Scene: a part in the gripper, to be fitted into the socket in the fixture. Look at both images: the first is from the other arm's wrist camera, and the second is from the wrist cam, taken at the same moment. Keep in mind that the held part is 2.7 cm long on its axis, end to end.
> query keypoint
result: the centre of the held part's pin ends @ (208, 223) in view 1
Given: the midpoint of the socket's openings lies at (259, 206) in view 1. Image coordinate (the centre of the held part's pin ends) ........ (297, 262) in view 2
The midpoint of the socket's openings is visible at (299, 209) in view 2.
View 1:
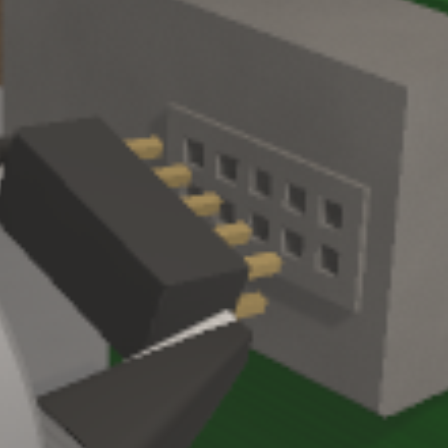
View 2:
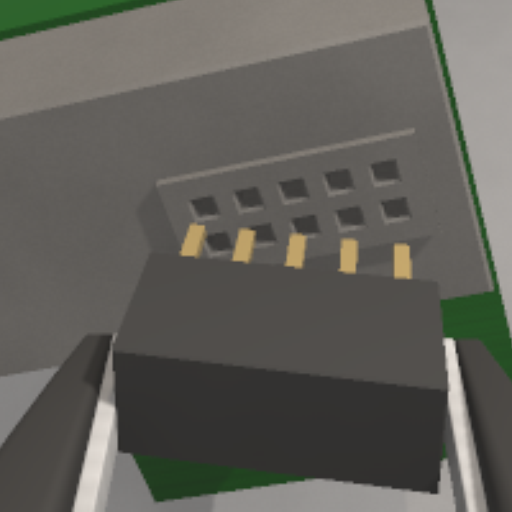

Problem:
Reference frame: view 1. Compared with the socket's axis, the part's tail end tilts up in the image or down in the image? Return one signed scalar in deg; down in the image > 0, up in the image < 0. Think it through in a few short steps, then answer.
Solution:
Leading end at (208, 223)
20 mm back along its center line: (109, 242)
If it were straight, that would be at (113, 254)
The difference has a component of 13.0 px up in the image
At about 6.49 px/mm, that's 13.0 / 6.49 = 2.0 mm
Its tail end leans asin(2.0 / 20) = 6° that way, so its leading end points down in the image
=> -6

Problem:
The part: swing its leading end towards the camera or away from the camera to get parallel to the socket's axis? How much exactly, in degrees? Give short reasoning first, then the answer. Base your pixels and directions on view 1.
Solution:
Leading end at (208, 223)
20 mm back along its center line: (109, 242)
If it were straight, that would be at (113, 254)
The difference has a component of 0.6 px away from the camera
At about 3.92 px/mm, that's 0.6 / 3.92 = 0.2 mm
Its tail end leans asin(0.2 / 20) = 1° that way, so its leading end points towards the camera
=> Away, 1°

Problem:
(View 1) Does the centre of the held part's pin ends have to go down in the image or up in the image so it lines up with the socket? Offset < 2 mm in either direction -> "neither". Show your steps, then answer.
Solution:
Leading end at (208, 223), socket at (259, 206)
Gap along the axis ≈ 11.3 mm
Pushed straight in, it lands at (258, 206)
Its miss has a component of 0.0 px up in the image
Scale that way ≈ 6.09 px/mm
Offset = 0.0 / 6.09 = 0.0 mm
=> neither

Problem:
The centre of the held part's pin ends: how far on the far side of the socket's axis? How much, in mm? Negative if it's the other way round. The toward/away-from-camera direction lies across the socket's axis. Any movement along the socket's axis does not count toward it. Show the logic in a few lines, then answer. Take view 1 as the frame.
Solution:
View 1: leading end at (208, 223), socket at (259, 206)
View 2: leading end at (297, 262), socket at (299, 209)
Let g be the gap along the axis, d the offset away from view 1's camera, and s the offset downward in view 1
s ≈ 0.0 mm
In view 1 it looks 8.6 mm out along the axis: 0.75 g + 0.66 d = 8.6
In view 2 it looks 0.0 mm across the axis (right is positive): -0.67 d + 0.74 s = 0.0
Solving: g = 11.5 mm, d = 0.0 mm
=> 0.0

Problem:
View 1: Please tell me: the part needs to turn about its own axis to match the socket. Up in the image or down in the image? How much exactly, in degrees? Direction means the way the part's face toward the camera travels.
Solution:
Up, 16°

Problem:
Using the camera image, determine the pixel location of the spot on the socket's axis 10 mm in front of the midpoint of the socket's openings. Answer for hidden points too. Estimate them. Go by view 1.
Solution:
(214, 221)

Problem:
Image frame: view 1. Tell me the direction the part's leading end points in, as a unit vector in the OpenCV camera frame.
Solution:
[0.72, -0.17, 0.68]

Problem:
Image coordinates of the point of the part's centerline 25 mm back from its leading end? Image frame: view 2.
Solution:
(276, 409)

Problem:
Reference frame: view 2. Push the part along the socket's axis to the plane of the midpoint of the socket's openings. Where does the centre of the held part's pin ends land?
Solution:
(299, 209)

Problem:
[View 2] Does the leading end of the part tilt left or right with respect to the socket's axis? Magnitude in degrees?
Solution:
Right, 5°

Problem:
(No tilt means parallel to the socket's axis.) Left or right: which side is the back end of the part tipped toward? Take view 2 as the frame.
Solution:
Left
